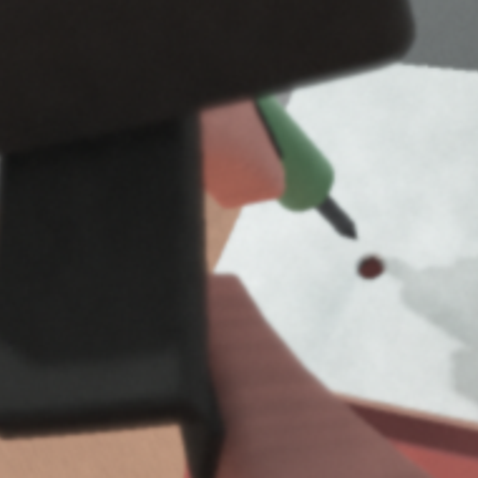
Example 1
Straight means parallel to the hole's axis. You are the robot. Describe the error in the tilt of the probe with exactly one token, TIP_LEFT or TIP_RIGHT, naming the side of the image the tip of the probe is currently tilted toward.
TIP_RIGHT

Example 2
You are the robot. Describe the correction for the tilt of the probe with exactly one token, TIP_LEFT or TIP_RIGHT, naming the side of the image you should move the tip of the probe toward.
TIP_LEFT

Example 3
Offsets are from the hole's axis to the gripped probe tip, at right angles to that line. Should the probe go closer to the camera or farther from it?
Closer

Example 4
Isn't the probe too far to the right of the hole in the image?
No

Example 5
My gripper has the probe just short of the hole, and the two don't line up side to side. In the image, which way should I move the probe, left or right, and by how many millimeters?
Right, 1.6 mm

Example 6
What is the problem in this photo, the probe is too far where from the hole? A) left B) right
A

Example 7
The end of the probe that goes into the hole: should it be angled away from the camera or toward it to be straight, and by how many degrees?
Toward the camera, 8°
